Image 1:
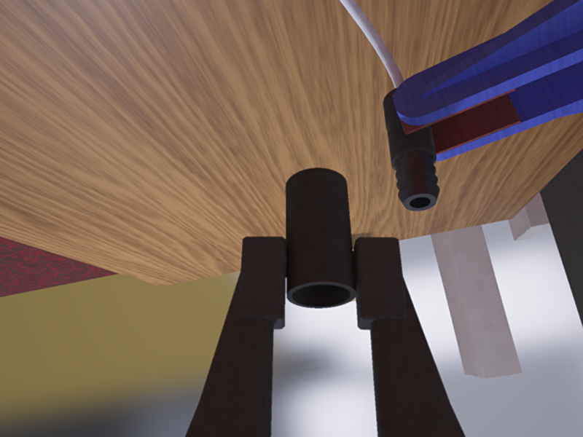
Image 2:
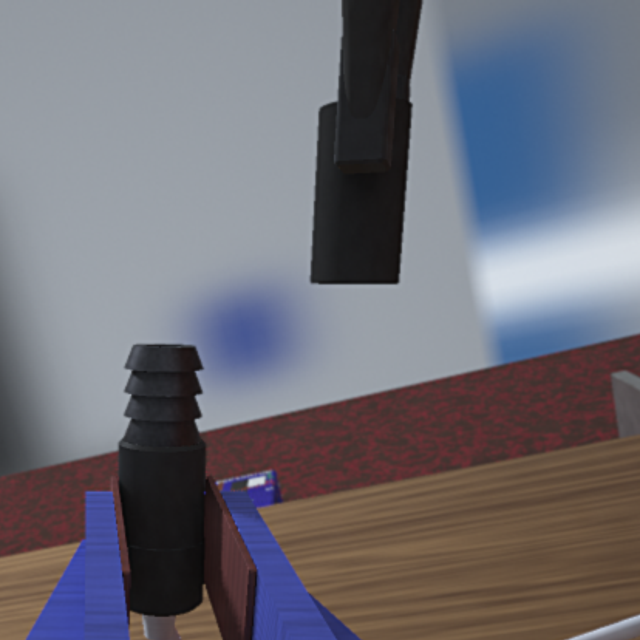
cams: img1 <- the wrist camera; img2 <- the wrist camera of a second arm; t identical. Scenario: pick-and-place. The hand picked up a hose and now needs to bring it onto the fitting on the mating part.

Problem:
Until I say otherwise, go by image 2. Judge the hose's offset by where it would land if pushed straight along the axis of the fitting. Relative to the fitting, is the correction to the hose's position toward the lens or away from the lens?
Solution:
Toward the lens

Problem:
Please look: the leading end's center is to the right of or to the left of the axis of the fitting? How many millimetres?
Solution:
29.6 mm right

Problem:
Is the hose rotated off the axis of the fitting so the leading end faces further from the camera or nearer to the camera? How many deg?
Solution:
1° further
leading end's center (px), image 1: (316,185)
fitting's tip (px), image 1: (420,202)
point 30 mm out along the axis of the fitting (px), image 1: (435,300)
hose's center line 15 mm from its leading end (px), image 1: (318,240)
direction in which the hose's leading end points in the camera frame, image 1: [-0.01, -0.86, 0.51]
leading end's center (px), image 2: (353,284)
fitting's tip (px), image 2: (164,345)
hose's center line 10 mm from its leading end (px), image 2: (357,224)
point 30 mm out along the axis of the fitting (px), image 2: (168,133)
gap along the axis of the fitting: 9.7 mm
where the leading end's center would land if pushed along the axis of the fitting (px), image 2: (350,340)
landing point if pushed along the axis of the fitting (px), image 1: (315,153)
